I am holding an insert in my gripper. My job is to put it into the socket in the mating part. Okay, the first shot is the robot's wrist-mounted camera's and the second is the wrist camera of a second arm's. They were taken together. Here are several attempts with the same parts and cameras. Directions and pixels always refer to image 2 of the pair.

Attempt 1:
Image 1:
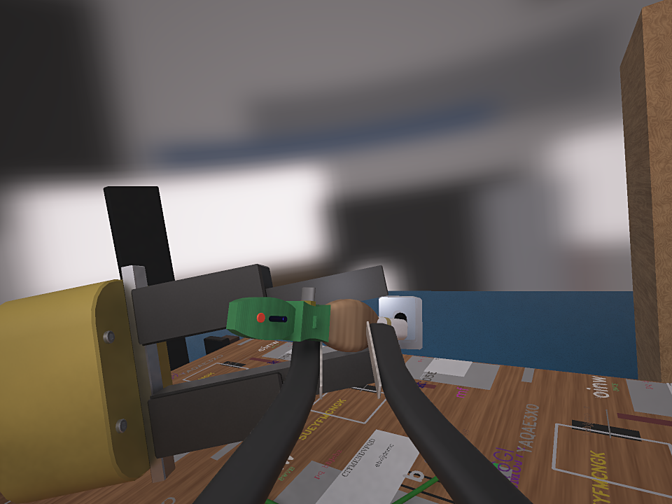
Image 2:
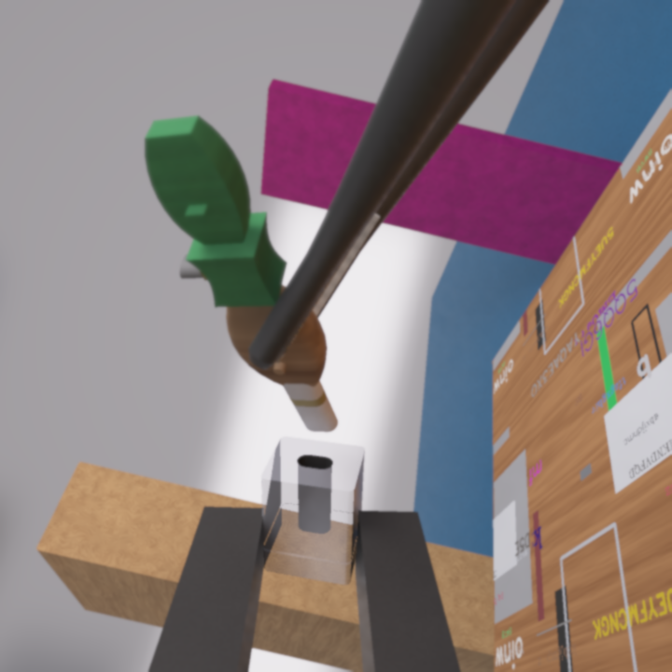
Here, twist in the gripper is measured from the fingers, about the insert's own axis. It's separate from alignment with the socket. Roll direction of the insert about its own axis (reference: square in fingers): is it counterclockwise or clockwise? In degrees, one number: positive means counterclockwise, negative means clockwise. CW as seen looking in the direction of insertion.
-5
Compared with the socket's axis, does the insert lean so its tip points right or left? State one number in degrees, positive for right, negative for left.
14
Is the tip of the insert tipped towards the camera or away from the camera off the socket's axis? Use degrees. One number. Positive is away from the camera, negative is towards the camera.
32
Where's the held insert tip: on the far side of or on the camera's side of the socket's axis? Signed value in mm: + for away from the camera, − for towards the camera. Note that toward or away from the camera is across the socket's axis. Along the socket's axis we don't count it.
0
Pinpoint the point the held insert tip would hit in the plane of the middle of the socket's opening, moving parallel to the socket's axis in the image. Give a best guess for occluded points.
(321, 462)
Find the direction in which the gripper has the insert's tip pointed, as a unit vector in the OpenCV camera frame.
[0.22, 0.57, 0.79]

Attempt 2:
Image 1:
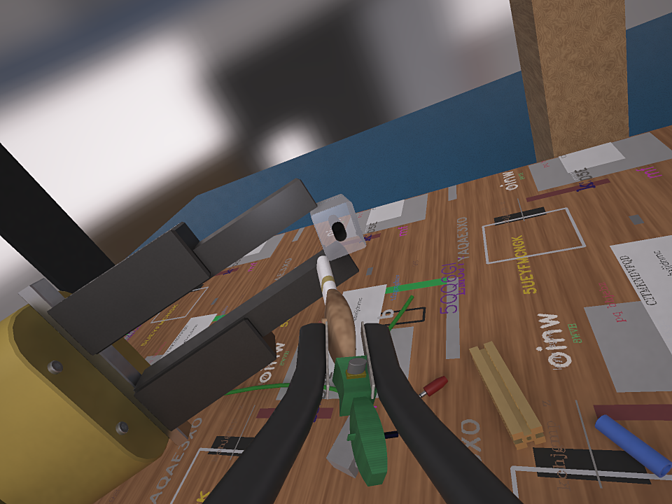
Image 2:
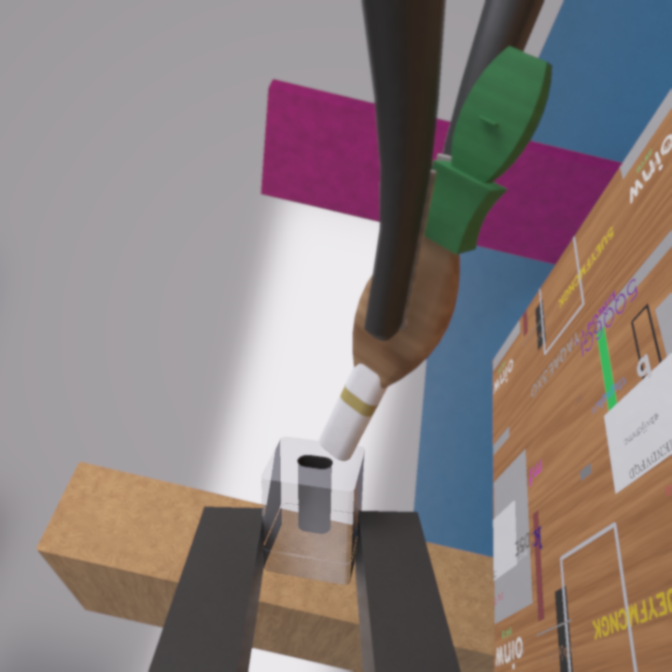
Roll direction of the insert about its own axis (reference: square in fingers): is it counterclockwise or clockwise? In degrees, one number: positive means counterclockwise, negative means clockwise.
-4
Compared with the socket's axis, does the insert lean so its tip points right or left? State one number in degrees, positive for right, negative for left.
-20
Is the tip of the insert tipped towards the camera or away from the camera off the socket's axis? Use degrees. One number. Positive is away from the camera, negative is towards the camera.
7
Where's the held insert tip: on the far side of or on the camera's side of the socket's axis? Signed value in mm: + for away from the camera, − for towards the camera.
-11
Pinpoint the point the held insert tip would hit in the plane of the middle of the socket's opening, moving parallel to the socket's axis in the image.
(333, 495)
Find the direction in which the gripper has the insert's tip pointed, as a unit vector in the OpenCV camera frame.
[-0.36, 0.81, 0.46]

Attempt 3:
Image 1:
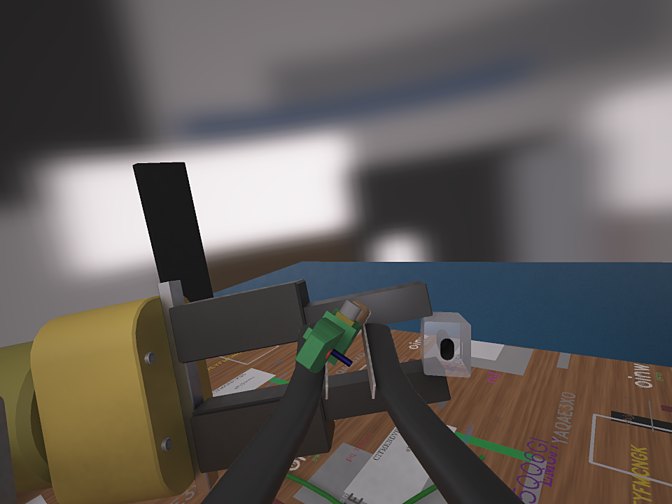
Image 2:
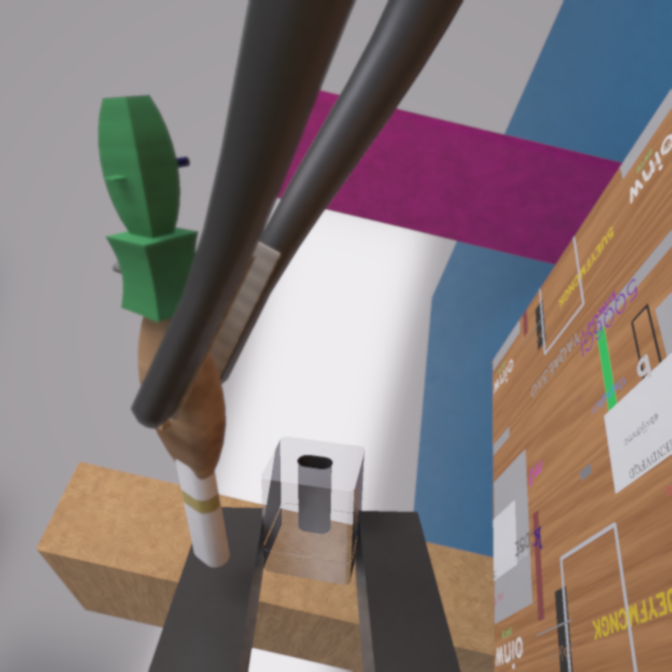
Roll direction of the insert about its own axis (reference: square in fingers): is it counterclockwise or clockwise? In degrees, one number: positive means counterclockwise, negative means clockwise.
-31
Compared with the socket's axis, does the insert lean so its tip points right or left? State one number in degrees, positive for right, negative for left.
5
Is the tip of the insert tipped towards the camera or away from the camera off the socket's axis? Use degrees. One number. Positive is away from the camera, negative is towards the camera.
0
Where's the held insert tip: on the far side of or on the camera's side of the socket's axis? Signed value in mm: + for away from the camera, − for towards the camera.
-26
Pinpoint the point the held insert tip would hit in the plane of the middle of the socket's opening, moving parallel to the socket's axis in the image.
(212, 556)
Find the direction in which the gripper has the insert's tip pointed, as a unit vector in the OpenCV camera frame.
[0.06, 0.92, 0.40]

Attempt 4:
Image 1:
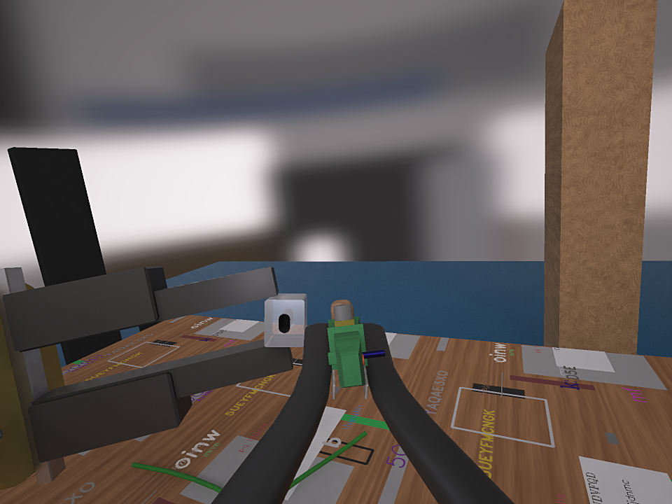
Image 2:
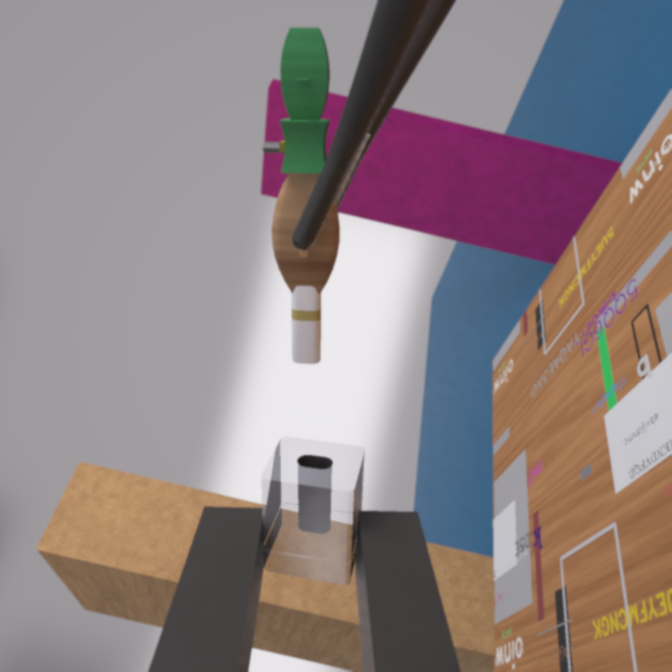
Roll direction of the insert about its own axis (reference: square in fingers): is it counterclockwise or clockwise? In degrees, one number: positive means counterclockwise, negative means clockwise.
7
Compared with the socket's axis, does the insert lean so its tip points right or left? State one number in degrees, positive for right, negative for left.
0
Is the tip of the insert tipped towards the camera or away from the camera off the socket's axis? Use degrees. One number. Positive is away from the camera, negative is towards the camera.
1
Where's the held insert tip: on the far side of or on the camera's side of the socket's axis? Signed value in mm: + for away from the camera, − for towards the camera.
24
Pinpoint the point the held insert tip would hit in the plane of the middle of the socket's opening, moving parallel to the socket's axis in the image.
(306, 406)
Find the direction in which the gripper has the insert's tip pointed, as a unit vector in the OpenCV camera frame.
[-0.01, 0.91, 0.41]

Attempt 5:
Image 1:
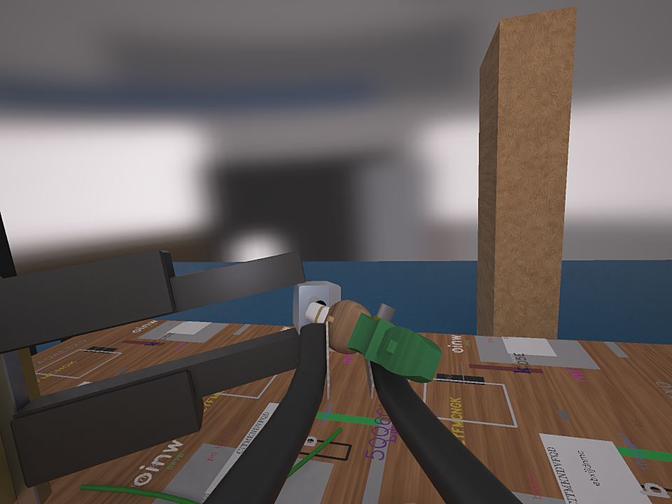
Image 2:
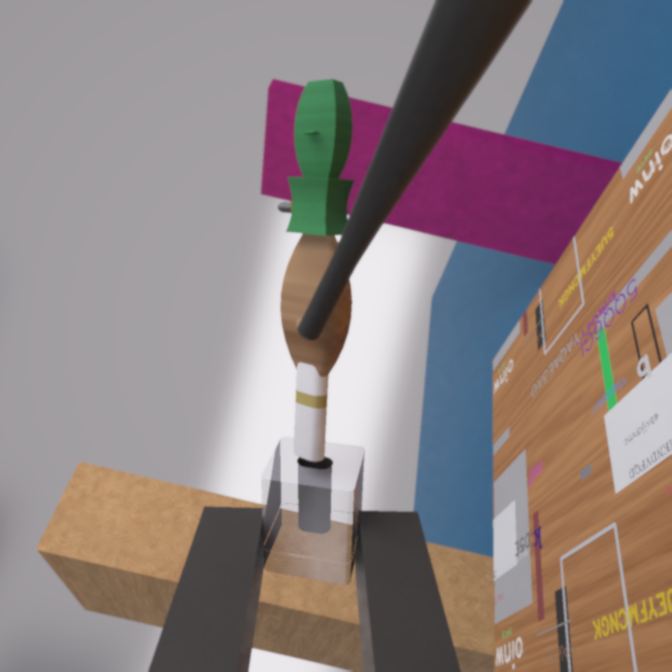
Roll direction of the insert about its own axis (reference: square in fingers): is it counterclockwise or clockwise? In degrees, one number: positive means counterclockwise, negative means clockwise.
-25
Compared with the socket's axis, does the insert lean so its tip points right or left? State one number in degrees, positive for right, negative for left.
-2
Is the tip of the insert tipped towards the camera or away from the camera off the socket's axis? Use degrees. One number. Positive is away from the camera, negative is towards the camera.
-10
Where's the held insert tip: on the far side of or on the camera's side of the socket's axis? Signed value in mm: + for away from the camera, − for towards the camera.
-4
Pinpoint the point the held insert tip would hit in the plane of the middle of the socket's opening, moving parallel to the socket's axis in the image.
(308, 471)
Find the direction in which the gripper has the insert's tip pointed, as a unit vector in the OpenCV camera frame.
[-0.05, 0.97, 0.22]
